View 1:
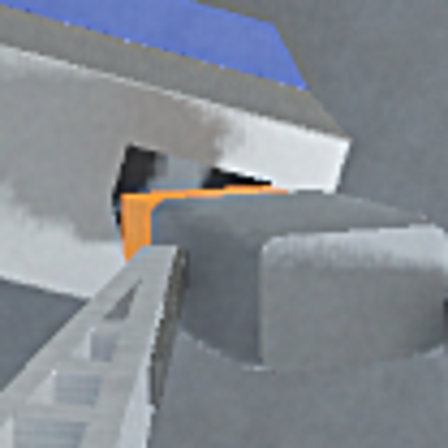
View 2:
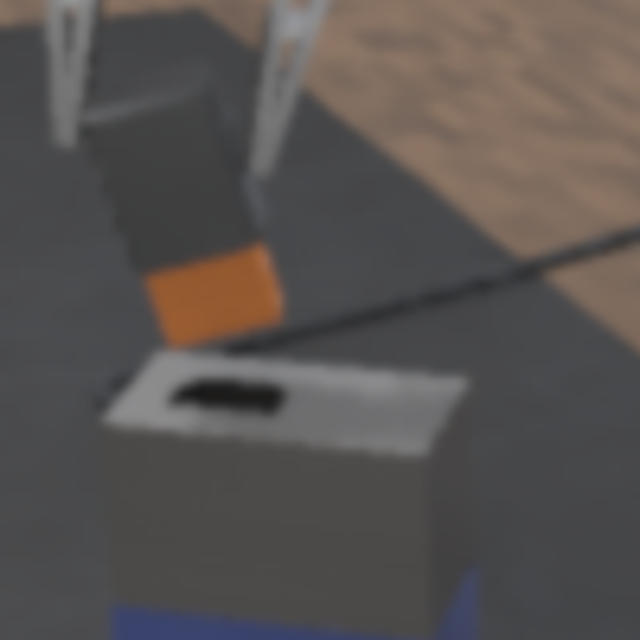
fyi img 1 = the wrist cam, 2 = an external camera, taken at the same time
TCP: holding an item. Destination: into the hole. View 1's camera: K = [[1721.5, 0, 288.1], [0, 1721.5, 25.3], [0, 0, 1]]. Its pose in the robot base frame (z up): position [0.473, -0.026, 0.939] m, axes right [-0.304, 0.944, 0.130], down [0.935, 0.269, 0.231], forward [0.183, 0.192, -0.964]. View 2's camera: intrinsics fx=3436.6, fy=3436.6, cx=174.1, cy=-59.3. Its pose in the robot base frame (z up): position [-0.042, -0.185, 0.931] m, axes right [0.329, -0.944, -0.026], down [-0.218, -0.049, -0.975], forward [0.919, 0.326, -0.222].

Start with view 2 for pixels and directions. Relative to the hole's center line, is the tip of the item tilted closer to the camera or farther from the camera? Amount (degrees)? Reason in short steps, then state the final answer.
If it were straight, the item would be seen about 67° from end-on
It's seen about 60° from end-on
Its back end leans 67 - 60 = 7° closer to the camera, so its tip points farther from the camera
So: Farther, 7°
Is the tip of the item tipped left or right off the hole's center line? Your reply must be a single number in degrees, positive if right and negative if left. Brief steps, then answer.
Tip at [227, 316]
50 mm back along its center line: [146, 94]
If it were straight, that would be at [214, 69]
The difference has a component of 69.2 px left
At about 5.38 px/mm, that's 69.2 / 5.38 = 12.9 mm
Its back end leans asin(12.9 / 50) = 15° that way, so its tip points right
So: 15
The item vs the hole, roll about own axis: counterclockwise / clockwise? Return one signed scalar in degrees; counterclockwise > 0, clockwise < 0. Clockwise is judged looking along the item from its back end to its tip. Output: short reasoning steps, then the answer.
Across its tip, its midline runs from [172, 330] to [282, 303]
Matched to the hole, that would run from [175, 322] to [279, 311]
So it's rolled about 15° counterclockwise
So: 15
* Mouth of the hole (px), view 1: [186, 209]
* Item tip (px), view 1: [197, 239]
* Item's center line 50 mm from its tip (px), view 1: [352, 296]
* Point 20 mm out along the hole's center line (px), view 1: [200, 247]
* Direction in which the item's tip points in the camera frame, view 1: [-0.40, -0.01, 0.92]
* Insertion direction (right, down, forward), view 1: [-0.15, -0.16, 0.98]
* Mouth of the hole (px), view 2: [230, 394]
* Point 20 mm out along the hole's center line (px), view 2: [225, 298]
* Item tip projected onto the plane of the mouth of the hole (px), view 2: [231, 394]
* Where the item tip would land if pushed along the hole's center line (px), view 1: [186, 208]
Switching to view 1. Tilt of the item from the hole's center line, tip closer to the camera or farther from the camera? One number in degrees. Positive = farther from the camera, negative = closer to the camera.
3
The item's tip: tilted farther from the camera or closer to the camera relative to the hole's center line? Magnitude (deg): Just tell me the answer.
Farther, 3°
